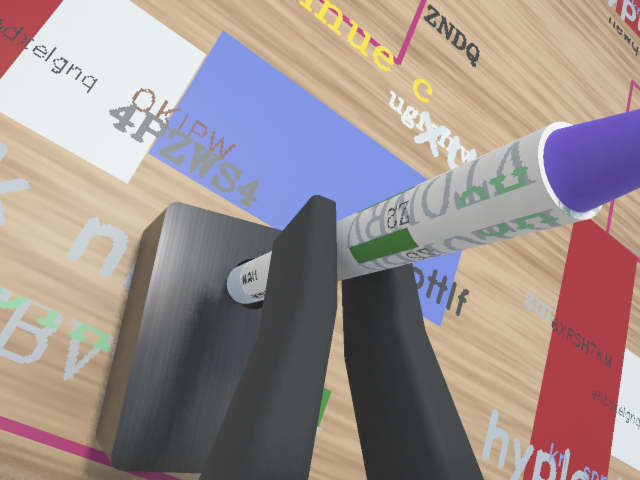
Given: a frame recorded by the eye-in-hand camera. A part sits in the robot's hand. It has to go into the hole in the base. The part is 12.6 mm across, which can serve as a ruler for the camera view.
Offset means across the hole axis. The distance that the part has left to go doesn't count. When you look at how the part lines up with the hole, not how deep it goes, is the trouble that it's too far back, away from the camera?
No

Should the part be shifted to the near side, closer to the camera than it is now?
No

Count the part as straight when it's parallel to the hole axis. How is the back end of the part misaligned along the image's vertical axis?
Tilted up

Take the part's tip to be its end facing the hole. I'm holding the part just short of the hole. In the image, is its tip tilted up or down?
Down

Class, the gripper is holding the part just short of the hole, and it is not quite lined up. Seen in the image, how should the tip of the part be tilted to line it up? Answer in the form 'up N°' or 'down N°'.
up 2°
